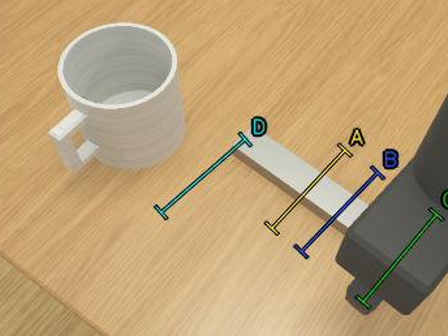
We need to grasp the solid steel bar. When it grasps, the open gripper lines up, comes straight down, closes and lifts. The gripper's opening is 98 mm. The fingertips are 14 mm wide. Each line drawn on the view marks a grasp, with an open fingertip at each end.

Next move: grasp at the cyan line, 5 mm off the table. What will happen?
A finger hits the solid steel bar on the way in.
